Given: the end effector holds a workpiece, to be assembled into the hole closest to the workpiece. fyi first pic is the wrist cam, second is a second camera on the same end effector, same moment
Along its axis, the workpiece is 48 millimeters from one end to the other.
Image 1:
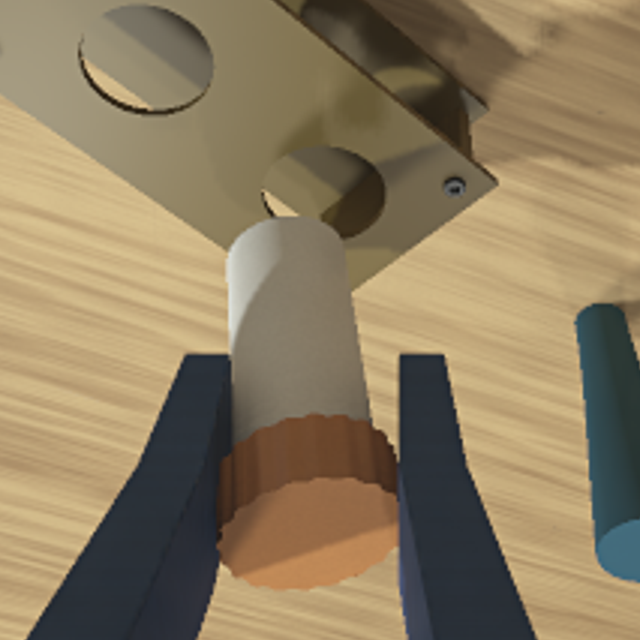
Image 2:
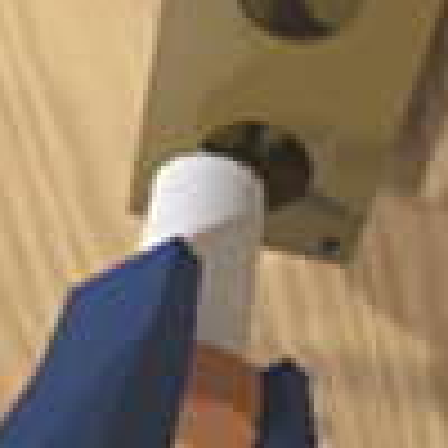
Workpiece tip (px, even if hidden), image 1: (285, 254)
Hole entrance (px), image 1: (324, 195)
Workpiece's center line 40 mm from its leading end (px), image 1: (307, 475)
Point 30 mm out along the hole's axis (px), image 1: (311, 330)
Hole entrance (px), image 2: (254, 168)
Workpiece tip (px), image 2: (210, 188)
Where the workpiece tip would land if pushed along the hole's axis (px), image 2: (220, 153)
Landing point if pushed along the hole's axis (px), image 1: (291, 210)
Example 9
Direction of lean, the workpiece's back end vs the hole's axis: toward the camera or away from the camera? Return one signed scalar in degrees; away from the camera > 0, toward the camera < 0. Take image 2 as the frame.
8.3
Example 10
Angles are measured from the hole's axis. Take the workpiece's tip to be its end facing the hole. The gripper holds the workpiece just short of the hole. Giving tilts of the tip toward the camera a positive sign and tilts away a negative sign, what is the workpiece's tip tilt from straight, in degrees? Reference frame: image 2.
+8.3°
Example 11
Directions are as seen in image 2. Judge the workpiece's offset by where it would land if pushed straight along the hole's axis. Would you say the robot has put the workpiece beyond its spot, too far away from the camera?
No
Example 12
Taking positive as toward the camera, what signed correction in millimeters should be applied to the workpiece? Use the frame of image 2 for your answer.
-1.5 mm
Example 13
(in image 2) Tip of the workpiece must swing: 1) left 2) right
2
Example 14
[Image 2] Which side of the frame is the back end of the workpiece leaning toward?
Right
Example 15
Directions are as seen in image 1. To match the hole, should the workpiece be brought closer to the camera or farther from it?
Closer
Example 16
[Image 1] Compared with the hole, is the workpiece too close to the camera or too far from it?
Too far
